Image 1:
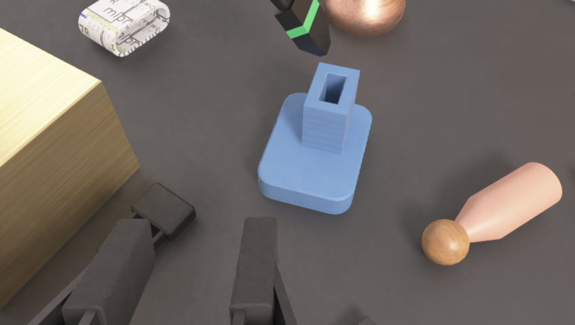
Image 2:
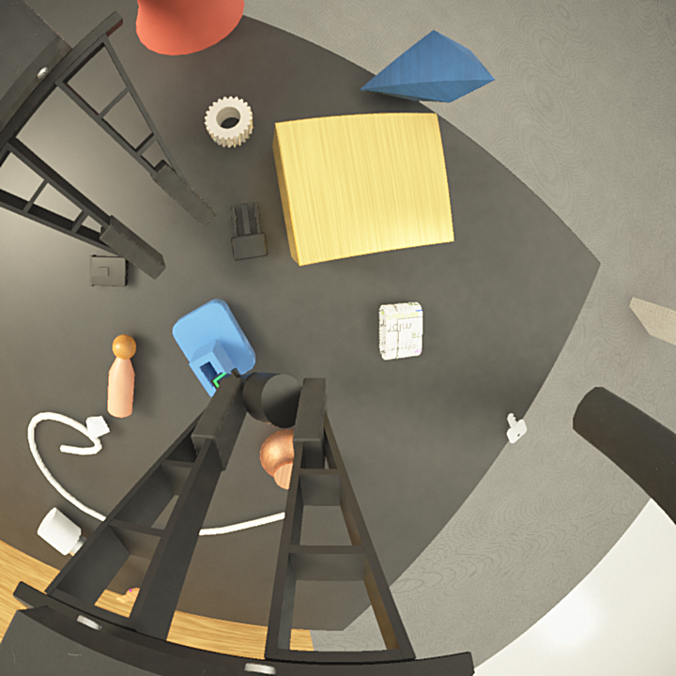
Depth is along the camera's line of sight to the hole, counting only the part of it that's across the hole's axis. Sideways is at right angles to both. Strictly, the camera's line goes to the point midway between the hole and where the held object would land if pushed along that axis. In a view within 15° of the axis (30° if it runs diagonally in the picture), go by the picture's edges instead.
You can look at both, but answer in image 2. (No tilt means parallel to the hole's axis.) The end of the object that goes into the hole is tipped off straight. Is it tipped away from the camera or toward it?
away
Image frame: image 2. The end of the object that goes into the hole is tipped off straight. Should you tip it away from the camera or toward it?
toward
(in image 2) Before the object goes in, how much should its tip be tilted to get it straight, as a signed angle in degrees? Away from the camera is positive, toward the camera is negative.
-28°
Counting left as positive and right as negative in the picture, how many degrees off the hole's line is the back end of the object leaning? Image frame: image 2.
-21°
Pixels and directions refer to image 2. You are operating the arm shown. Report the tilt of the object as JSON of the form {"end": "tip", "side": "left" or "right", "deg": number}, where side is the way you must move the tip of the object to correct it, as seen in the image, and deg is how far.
{"end": "tip", "side": "right", "deg": 21}
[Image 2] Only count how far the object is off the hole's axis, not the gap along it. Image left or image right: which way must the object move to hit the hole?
Image left
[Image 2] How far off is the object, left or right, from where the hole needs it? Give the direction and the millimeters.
5 mm right
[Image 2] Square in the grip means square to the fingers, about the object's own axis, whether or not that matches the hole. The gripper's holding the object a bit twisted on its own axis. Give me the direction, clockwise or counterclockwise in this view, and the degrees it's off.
Counterclockwise, 32°
